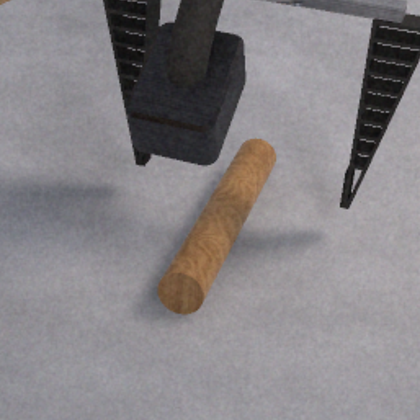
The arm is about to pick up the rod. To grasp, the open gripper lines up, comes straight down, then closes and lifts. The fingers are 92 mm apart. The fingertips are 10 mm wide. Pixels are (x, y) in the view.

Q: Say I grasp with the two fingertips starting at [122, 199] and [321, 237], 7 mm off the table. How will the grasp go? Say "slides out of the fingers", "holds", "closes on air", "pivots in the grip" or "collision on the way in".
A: holds
